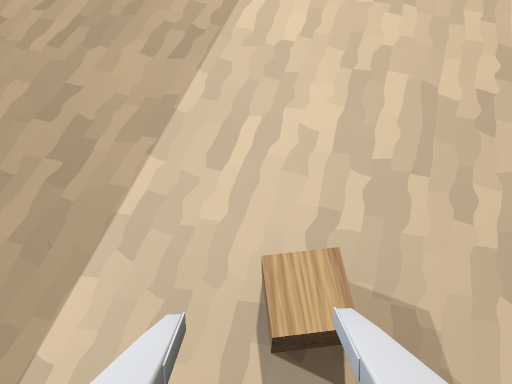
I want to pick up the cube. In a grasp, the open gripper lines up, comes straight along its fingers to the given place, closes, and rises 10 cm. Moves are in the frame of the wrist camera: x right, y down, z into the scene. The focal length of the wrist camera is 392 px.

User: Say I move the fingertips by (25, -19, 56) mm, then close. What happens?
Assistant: The fingers miss it, and close on air.

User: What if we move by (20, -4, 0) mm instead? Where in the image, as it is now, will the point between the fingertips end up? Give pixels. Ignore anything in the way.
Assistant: (320, 305)

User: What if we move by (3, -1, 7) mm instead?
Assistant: (267, 309)

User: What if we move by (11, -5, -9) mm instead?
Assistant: (296, 312)

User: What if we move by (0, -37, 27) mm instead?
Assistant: (259, 201)

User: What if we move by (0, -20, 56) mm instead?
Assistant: (259, 237)

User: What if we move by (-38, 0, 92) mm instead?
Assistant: (190, 265)

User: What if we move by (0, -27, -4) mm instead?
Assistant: (259, 237)
